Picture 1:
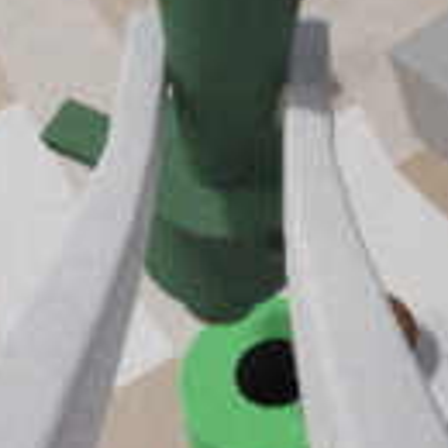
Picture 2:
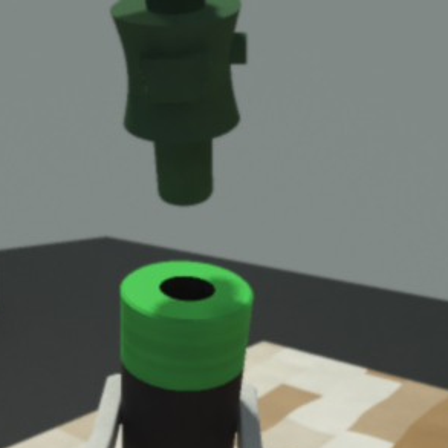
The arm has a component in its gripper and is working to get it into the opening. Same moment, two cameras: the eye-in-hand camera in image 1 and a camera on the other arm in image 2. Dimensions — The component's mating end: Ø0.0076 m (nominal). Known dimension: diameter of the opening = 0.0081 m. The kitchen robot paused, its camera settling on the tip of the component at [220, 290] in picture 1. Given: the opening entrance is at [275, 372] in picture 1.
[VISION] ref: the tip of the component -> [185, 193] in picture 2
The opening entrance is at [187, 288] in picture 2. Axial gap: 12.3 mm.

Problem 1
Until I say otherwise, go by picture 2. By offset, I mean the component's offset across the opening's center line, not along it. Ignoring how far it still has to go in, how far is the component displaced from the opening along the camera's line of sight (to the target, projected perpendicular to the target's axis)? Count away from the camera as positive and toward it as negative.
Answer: +4.2 mm

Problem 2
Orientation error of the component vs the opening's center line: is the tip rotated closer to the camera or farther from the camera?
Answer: farther

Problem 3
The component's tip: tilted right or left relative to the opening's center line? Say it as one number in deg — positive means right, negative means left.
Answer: +5.6

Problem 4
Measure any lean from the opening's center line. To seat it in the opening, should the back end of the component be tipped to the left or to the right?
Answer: right
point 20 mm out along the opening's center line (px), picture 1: [259, 243]
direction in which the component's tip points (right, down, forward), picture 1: [-0.06, 0.63, 0.77]
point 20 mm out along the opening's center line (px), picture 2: [196, 143]
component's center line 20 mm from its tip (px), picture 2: [177, 33]
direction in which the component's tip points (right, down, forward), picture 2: [0.03, 0.73, 0.69]
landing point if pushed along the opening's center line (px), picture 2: [181, 275]
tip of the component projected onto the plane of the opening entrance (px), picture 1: [232, 366]

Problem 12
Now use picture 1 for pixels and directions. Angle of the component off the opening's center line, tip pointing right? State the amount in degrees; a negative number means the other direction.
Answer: -5.2

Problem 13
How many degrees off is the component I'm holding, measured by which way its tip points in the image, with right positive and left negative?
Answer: -5.2°
